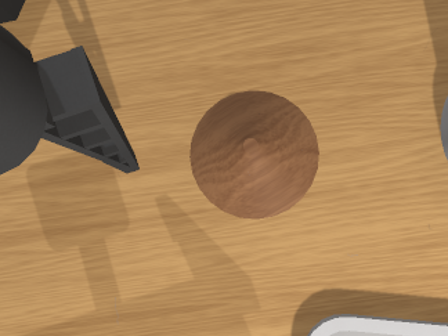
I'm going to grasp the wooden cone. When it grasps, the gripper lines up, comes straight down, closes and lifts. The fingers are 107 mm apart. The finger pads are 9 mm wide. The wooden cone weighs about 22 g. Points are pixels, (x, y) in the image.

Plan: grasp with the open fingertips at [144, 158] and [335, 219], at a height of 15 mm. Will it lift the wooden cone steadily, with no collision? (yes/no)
no
